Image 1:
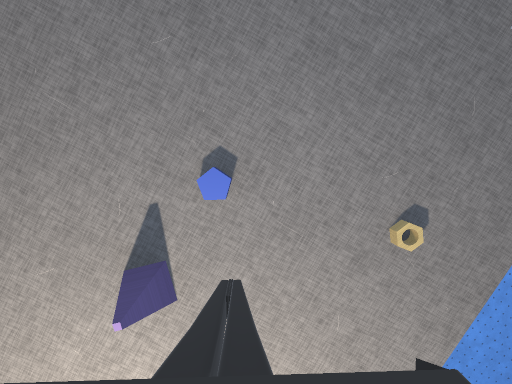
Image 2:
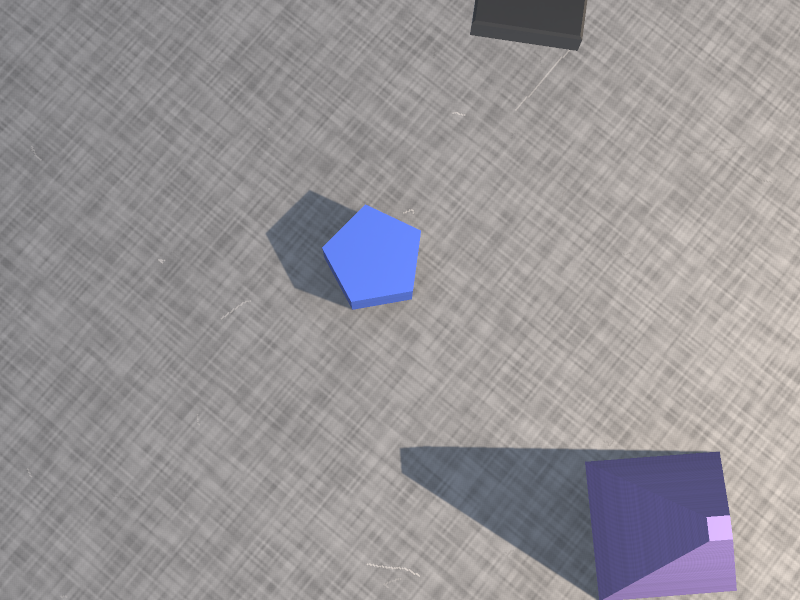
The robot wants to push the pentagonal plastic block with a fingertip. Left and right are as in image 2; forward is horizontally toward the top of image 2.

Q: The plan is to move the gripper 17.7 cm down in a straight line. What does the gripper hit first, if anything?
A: Nothing
